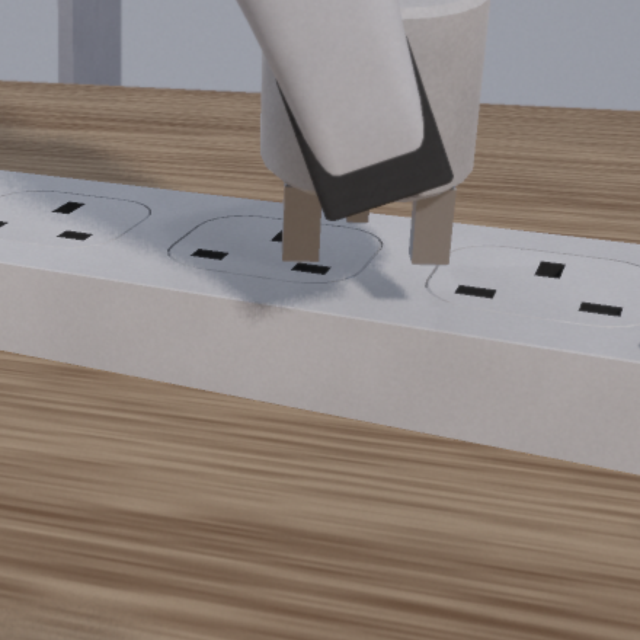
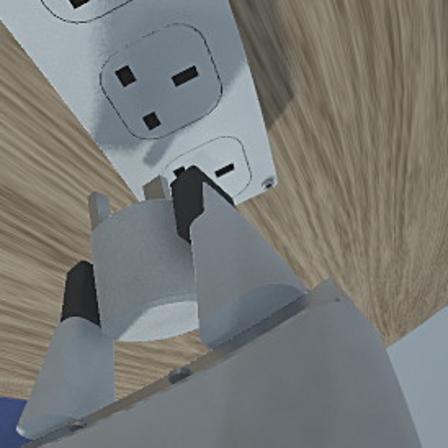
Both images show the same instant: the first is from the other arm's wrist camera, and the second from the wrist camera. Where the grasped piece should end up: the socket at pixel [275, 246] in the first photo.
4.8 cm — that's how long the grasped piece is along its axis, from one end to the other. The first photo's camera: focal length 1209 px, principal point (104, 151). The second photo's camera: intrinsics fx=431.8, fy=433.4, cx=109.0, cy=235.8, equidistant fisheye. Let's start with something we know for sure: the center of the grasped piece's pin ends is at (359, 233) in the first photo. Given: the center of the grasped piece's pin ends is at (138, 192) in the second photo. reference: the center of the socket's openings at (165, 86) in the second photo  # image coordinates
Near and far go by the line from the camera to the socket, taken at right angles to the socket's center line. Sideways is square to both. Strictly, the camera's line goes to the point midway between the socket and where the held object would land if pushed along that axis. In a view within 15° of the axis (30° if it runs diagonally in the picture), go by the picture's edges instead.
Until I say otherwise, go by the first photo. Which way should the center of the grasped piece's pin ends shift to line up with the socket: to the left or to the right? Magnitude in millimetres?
16.1 mm left
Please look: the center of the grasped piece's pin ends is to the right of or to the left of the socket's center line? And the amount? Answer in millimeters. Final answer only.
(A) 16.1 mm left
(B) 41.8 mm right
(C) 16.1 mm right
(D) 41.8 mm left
C
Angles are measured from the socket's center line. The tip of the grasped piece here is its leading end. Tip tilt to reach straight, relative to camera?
9° toward the camera.
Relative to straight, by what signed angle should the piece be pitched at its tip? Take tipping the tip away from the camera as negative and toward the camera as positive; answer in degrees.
+9°
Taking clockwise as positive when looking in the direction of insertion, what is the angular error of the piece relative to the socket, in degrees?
-21°
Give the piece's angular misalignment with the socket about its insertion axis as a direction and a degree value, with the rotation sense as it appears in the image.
anticlockwise 21 deg
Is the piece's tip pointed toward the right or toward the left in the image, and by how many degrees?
Toward the left, 2°
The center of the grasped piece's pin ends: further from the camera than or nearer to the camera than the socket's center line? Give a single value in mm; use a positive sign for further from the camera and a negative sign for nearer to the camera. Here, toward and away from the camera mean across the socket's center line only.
-31.5
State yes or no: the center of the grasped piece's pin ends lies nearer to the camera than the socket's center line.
Yes
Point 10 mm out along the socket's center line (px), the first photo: (275, 201)
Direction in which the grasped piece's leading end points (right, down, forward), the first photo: [0.03, 0.91, 0.41]
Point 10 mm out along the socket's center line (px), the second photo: (175, 104)
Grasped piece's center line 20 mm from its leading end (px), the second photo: (148, 241)
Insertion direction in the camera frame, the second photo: [-0.23, -0.78, 0.58]
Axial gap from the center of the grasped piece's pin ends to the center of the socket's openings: 14.2 mm
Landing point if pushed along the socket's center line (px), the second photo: (128, 164)
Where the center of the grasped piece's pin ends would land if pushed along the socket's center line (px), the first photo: (357, 306)
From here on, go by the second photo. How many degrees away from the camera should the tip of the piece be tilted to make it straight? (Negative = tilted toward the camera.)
5°
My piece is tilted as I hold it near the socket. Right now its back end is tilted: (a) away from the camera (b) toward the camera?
a
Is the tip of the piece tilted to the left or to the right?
The tip is tilted to the right.
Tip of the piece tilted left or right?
Right
